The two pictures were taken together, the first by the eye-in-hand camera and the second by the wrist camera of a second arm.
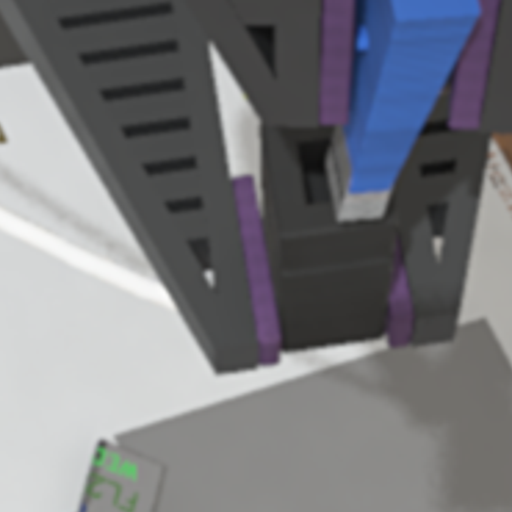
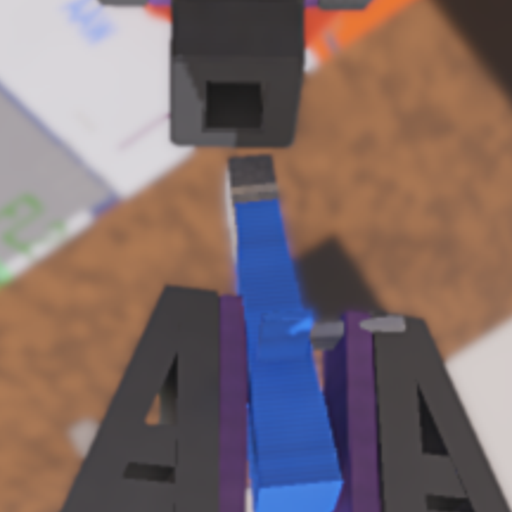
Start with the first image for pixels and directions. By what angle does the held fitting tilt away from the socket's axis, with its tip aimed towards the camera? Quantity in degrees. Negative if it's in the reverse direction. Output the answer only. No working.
+1

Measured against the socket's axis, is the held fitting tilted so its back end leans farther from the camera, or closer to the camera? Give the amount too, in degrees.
1° farther

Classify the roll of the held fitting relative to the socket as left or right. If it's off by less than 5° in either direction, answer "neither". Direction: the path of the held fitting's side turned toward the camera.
neither

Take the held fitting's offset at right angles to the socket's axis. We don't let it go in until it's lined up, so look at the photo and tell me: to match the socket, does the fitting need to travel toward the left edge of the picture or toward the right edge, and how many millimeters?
Toward the left edge, 2.4 mm

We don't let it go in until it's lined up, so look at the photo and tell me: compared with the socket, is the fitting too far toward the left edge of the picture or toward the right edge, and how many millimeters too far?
Toward the right edge, 2.4 mm

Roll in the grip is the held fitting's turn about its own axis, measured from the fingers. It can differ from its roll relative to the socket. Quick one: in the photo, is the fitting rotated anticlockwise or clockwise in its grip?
It's rotated anticlockwise in its grip.

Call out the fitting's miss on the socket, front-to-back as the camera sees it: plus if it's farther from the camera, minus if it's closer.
-4.5 mm

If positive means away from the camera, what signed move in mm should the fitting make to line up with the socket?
+4.5 mm

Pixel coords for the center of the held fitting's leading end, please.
(353, 191)

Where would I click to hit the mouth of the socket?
(328, 167)

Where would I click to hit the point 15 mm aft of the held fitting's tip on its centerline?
(384, 85)

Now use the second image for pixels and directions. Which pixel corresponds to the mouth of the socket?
(234, 108)

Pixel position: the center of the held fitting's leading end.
(248, 171)

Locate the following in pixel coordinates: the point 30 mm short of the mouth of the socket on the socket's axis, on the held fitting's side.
(231, 445)

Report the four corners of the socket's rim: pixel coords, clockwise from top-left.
(206, 83), (265, 84), (260, 131), (204, 130)

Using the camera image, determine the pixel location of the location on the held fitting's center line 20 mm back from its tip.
(278, 387)

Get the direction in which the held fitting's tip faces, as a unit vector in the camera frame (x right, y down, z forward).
[-0.09, -0.91, 0.40]

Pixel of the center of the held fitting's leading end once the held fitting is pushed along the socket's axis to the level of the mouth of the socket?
(248, 141)

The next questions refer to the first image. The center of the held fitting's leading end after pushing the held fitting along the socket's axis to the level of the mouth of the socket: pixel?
(351, 211)

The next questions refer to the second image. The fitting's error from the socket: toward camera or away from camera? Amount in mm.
Away from camera, 4.9 mm.

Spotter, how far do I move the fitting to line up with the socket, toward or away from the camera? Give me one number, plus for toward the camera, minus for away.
+4.9 mm
